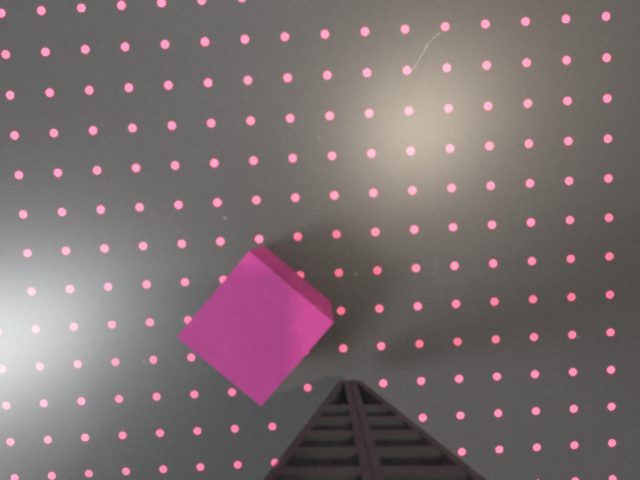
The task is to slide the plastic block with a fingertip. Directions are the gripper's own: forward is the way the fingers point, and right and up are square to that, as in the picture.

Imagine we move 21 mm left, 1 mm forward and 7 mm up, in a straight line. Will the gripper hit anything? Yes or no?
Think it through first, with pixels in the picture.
Path of the gripper's tip: (349, 390) to (289, 371)
Height above the table: 14 mm to 14 mm
After 15 mm, a finger hits the plastic block at (283, 380).
Answer: Yes
